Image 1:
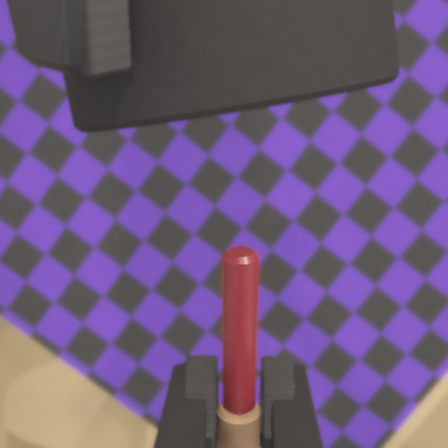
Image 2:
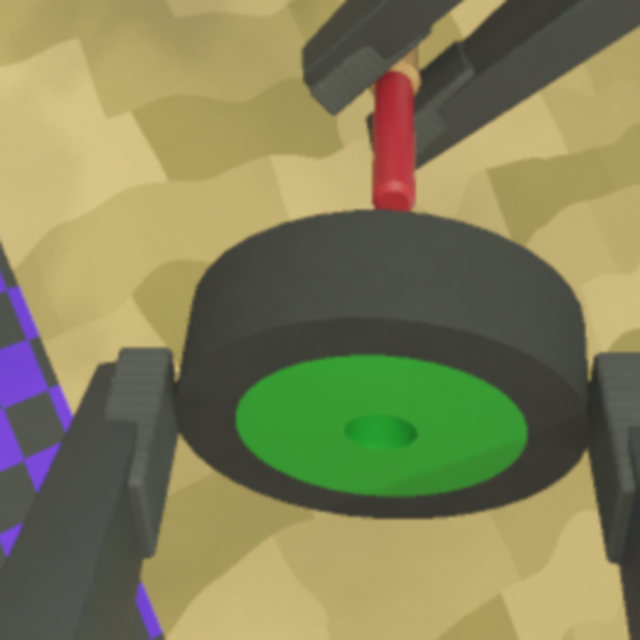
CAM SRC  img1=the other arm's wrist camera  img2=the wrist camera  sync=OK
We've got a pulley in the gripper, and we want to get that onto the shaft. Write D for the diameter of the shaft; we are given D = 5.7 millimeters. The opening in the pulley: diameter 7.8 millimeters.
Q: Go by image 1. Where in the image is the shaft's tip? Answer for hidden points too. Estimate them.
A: [240, 251]
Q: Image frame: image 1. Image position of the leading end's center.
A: [235, 105]
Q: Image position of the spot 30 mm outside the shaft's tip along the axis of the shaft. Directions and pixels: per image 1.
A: [242, 42]
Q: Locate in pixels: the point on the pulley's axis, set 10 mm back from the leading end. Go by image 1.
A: [224, 29]
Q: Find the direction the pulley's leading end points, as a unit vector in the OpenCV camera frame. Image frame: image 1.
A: [0.16, 0.94, 0.29]
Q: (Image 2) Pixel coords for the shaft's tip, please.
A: [393, 203]
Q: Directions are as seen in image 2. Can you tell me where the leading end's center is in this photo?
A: [387, 327]
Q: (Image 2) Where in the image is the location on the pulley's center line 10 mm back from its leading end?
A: [382, 404]
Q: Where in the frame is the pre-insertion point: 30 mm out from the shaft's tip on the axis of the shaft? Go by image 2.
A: [393, 368]
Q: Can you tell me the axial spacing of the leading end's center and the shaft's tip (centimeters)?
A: 2.14 cm
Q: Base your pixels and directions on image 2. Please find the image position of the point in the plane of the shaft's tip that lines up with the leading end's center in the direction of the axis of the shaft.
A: [388, 215]
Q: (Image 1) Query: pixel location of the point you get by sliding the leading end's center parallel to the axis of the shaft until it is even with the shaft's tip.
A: [234, 246]
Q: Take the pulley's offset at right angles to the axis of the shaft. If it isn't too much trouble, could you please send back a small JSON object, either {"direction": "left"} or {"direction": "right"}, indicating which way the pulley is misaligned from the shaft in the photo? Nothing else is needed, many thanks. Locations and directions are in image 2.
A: {"direction": "left"}
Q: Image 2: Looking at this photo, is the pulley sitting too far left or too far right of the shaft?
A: It's sitting too far left.
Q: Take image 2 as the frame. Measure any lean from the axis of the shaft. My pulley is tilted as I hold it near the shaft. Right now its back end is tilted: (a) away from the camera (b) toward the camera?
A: a
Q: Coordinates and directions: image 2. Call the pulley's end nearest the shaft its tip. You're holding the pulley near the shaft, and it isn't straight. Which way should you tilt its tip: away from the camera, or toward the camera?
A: away
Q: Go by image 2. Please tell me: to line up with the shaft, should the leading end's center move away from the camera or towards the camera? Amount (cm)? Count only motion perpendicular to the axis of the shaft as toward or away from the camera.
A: towards, 0.18 cm
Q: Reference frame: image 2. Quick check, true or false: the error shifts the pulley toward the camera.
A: False
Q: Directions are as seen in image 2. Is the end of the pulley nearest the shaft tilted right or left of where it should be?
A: right
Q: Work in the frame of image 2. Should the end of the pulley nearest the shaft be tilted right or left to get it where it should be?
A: left
